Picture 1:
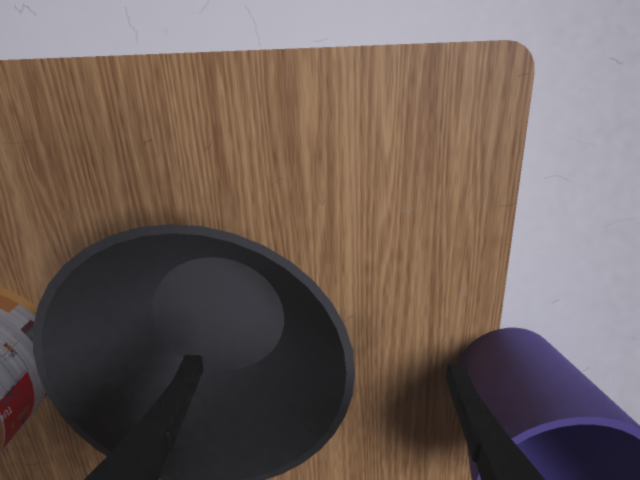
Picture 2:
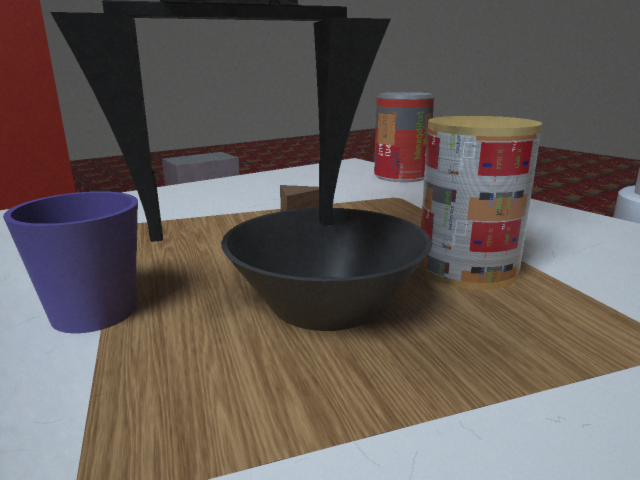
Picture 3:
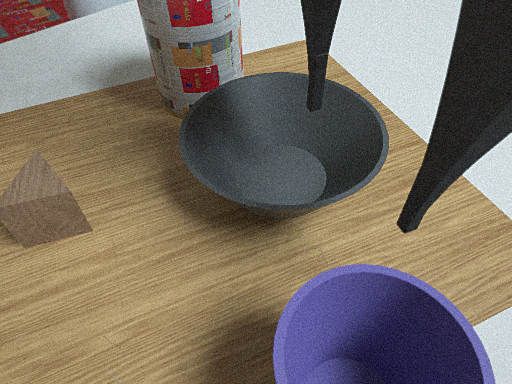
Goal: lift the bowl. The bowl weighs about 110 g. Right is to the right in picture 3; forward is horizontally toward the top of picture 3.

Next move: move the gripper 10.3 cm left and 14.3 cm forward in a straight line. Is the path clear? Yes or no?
No
